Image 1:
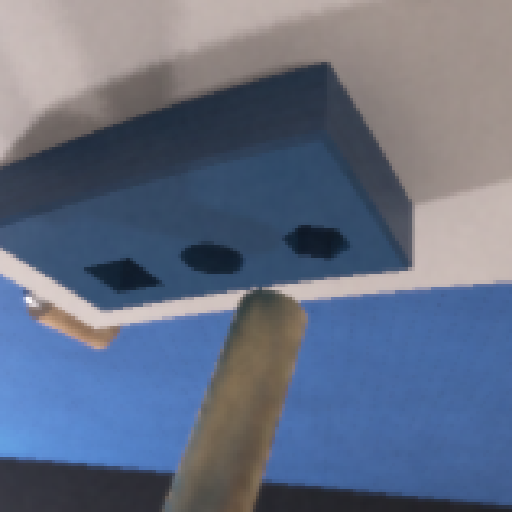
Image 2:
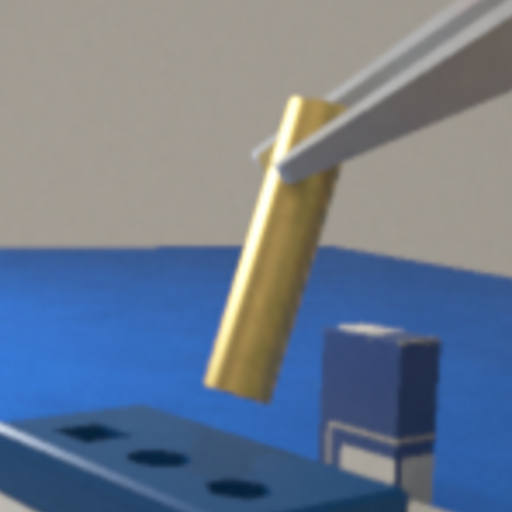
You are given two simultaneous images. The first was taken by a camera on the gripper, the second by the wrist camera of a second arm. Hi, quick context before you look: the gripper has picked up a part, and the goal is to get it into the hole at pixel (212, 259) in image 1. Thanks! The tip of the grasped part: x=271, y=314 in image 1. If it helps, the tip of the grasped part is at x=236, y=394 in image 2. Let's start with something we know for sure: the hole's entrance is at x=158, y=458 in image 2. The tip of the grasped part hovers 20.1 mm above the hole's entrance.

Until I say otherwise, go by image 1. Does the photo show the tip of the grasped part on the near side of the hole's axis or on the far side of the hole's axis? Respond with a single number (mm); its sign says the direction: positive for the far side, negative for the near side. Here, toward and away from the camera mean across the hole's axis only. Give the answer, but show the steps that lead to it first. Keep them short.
Image 1: tip at x=271, y=314, hole at x=212, y=259
Image 2: tip at x=236, y=394, hole at x=158, y=458
Let g be the gap along the axis, d the offset away from image 1's camera, and s the offset to the right in image 1
s ≈ 15.2 mm
In image 1 it looks 10.2 mm out along the axis: 0.88 g + 0.47 d - 0.02 s = 10.2
In image 2 it looks 17.5 mm across the axis (right is positive): -0.99 d + 0.14 s = 17.5
Solving: g = 20.2 mm, d = -15.5 mm
So: -15.5
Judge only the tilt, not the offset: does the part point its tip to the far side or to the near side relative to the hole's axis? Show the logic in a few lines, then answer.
If it were straight, the part would be seen about 66° from end-on
It's seen about 49° from end-on
Its tail end leans 66 - 49 = 17° to the near side, so its tip points to the far side
So: Far side
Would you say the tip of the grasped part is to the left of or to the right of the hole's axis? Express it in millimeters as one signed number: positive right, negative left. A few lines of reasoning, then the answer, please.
Tip at x=271, y=314, hole at x=212, y=259
Gap along the axis ≈ 20.1 mm
Pushed straight in, it lands at x=279, y=236
Its miss has a component of 63.7 px right
Scale that way ≈ 4.19 px/mm
Offset = 63.7 / 4.19 = 15.2 mm
So: 15.2
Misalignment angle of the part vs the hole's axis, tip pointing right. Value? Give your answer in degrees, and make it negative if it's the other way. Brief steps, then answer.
Tip at x=271, y=314
30 mm back along its center line: x=236, y=425
If it were straight, that would be at x=257, y=447
The difference has a component of 25.6 px left
At about 4.95 px/mm, that's 25.6 / 4.95 = 5.2 mm
Its tail end leans asin(5.2 / 30) = 10° that way, so its tip points right
So: 10
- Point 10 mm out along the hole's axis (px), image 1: x=207, y=295
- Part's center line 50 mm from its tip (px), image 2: x=297, y=194
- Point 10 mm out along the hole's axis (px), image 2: x=159, y=419
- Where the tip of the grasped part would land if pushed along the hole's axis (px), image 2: x=233, y=477
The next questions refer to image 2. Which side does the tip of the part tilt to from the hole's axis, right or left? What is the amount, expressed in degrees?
Left, 15°
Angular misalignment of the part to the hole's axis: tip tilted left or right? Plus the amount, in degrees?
Left, 15°
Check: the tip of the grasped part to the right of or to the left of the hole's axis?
Right
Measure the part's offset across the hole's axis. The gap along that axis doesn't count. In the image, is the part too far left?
No
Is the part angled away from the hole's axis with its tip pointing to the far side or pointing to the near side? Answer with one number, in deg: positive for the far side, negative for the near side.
-13
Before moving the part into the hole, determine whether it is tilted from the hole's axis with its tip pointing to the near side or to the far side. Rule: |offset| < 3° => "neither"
Near side
